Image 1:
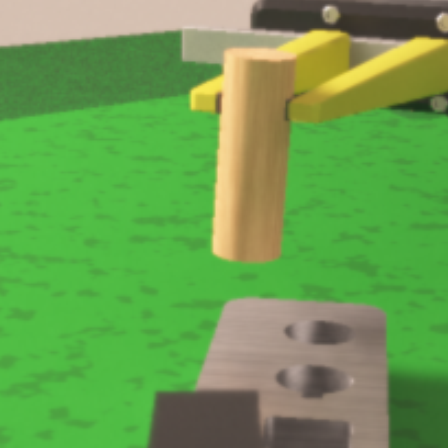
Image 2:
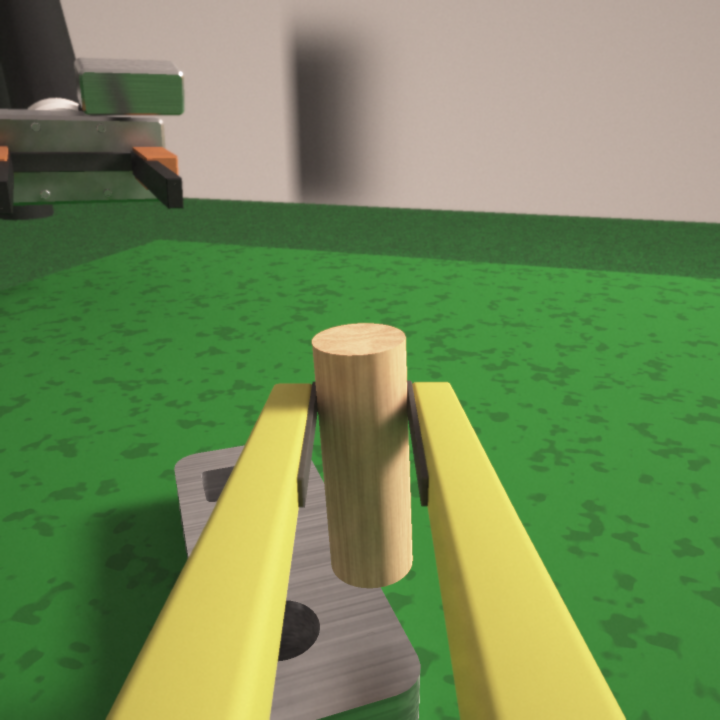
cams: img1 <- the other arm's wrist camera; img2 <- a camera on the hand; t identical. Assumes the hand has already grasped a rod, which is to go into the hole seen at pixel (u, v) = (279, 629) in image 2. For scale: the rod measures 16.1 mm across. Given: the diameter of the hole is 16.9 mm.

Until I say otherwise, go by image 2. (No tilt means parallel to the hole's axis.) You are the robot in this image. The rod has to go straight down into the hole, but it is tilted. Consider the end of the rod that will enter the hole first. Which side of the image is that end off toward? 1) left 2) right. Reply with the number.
2
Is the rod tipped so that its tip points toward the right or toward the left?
Its tip points toward the right.
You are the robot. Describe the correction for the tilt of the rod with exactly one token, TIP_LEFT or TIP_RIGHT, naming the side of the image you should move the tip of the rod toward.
TIP_LEFT
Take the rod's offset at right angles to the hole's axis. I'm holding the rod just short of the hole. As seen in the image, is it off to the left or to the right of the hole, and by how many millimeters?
To the right, 19.2 mm
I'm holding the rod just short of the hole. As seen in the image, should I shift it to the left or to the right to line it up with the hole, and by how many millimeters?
To the left, 19.2 mm
